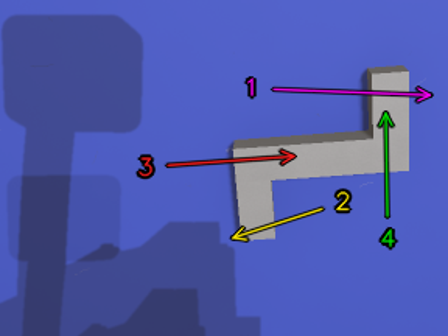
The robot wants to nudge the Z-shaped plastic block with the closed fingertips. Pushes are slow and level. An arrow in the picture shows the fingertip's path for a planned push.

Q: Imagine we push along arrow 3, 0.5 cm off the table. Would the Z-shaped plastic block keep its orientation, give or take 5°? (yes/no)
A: yes
